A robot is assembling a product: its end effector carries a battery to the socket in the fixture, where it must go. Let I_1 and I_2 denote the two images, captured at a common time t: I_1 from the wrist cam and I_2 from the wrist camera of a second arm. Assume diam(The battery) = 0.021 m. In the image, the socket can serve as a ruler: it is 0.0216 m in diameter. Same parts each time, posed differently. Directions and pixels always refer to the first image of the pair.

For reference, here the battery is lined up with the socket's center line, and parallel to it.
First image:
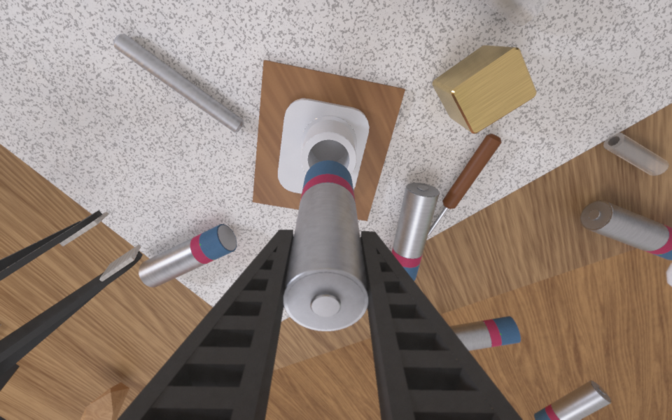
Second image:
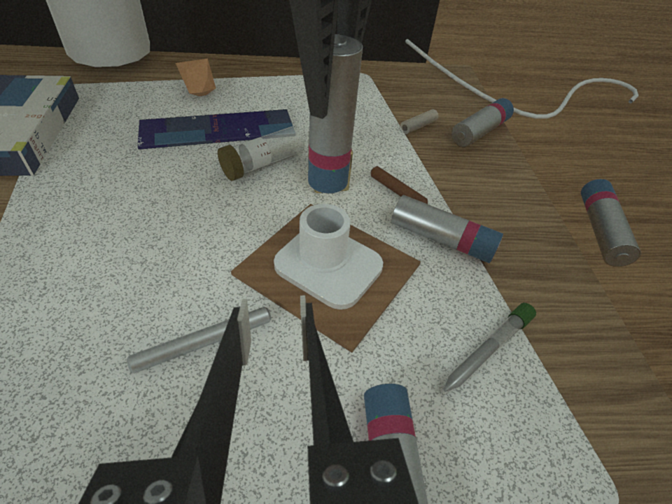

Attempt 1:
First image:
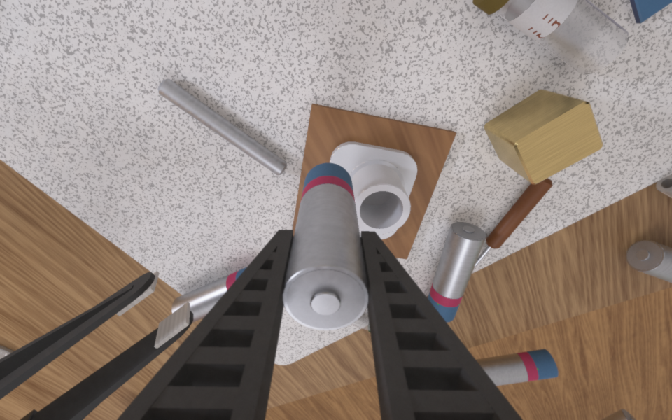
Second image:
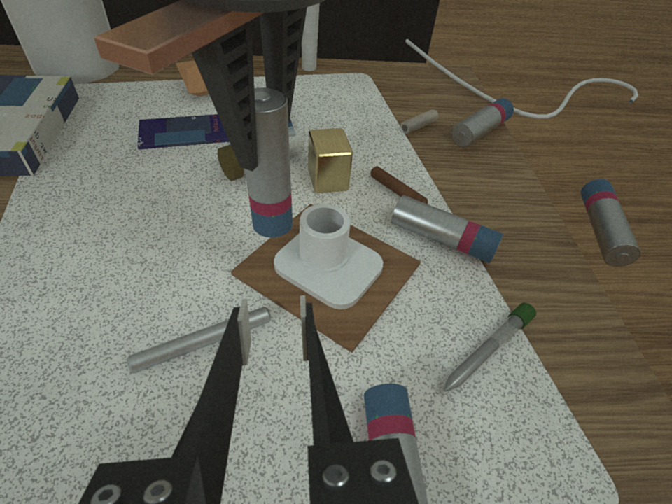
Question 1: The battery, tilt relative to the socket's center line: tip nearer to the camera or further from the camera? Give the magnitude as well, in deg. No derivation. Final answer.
2 degrees further
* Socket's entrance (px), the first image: (381, 210)

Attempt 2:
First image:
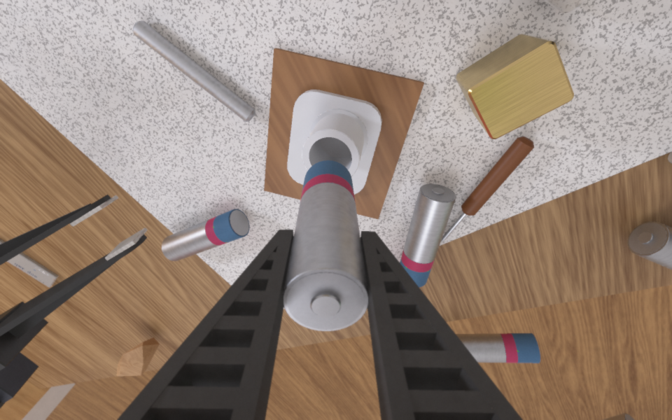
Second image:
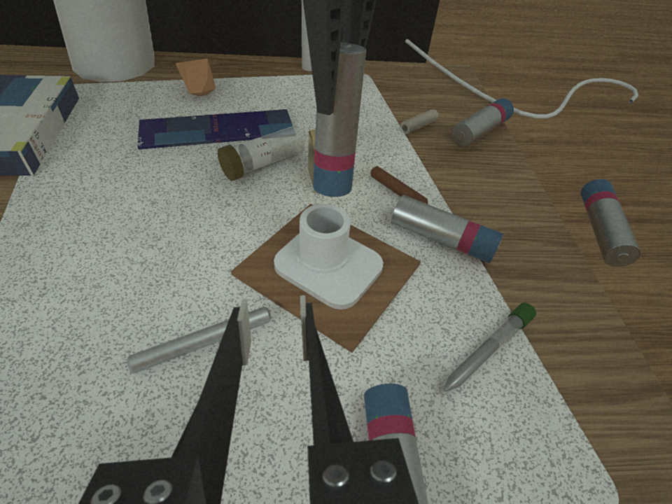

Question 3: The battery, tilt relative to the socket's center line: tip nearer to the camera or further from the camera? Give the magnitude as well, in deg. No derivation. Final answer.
7 degrees further
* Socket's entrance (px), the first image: (330, 158)

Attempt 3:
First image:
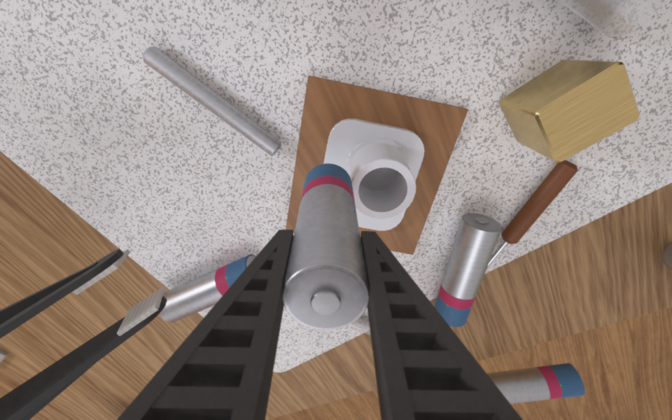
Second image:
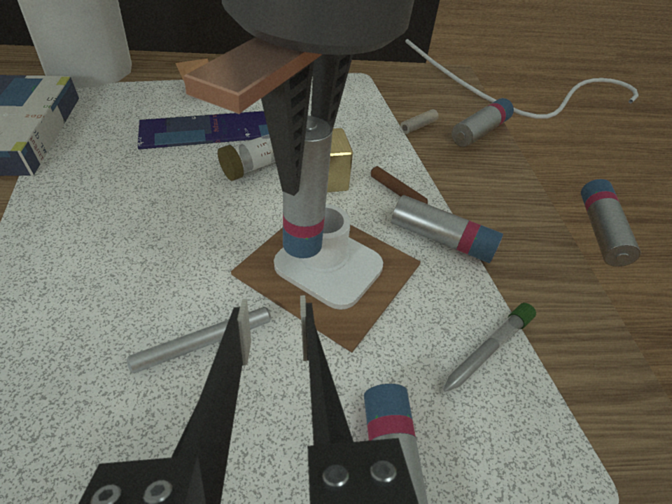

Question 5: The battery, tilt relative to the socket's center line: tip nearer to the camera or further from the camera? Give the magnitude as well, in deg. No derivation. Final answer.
1 degree nearer
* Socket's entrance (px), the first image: (382, 190)

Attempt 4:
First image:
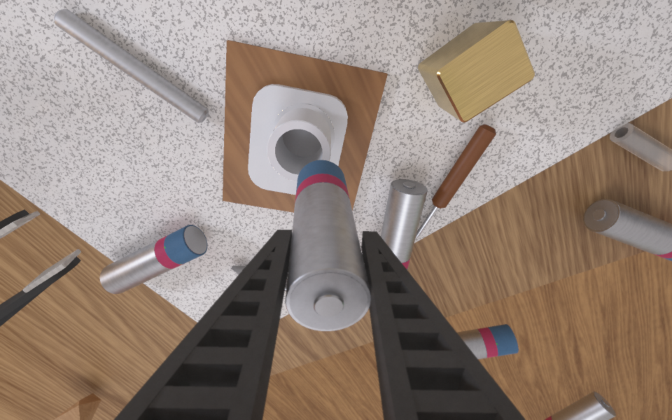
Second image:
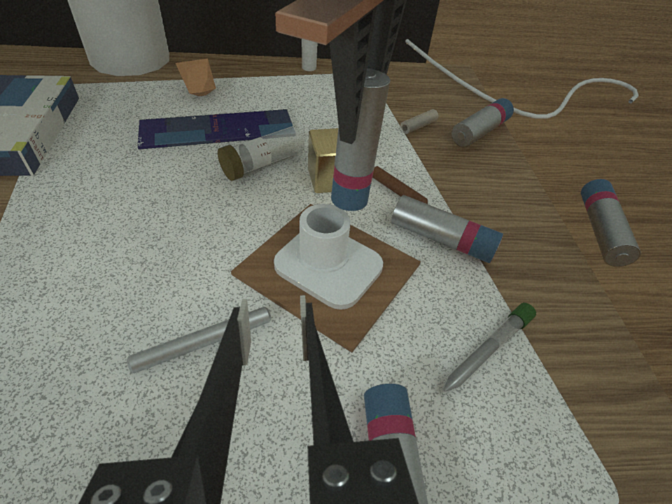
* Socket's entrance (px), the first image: (298, 152)

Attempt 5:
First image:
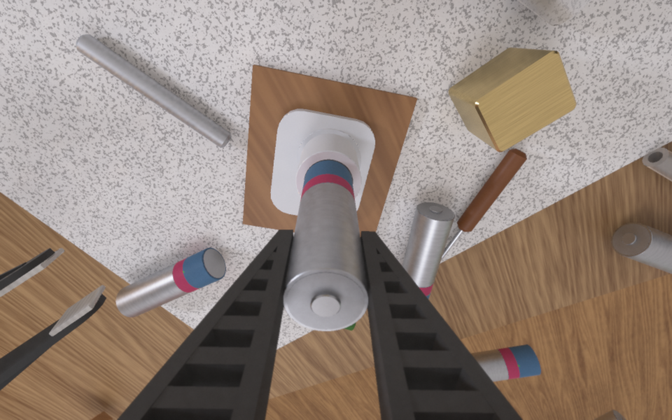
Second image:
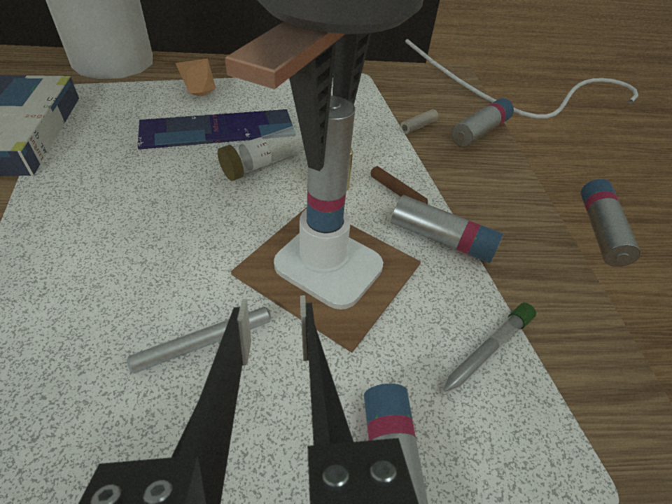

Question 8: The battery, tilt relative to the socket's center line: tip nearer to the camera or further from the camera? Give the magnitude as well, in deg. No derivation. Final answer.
0 degrees
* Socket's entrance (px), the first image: (328, 182)
